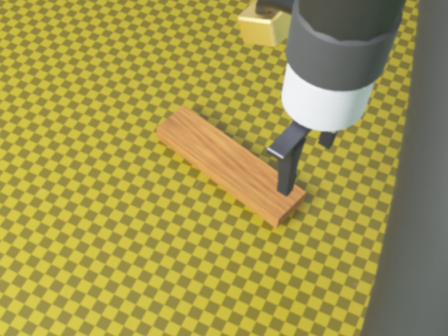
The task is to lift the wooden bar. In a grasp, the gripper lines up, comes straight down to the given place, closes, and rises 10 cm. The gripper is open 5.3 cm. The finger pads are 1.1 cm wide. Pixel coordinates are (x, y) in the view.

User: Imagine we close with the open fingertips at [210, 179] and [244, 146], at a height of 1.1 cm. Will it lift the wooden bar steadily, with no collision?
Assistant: Yes
